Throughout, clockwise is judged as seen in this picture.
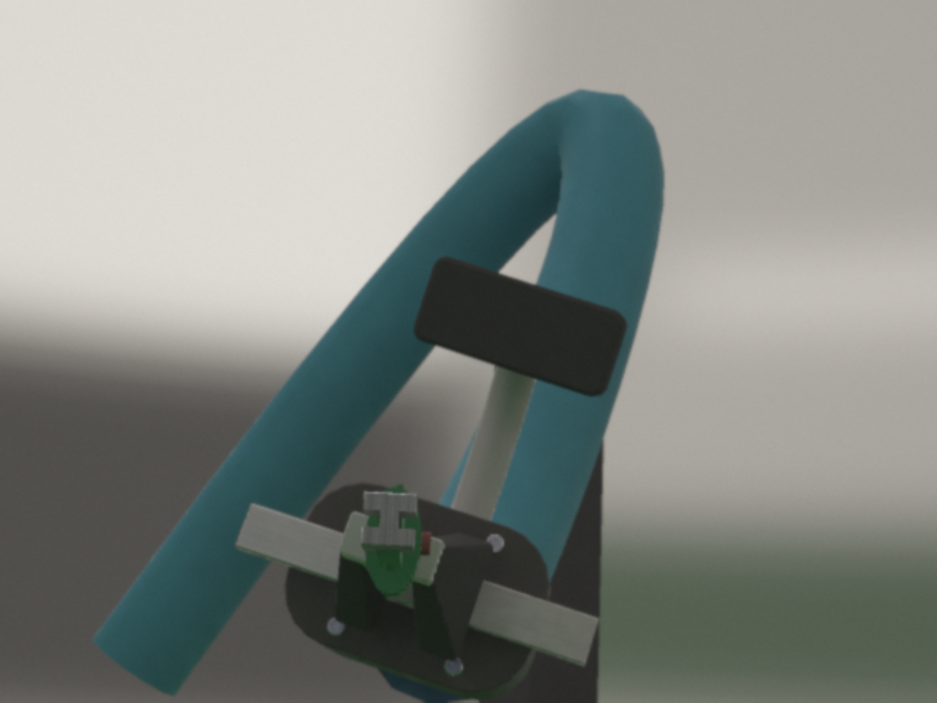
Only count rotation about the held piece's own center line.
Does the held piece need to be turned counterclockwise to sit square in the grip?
no
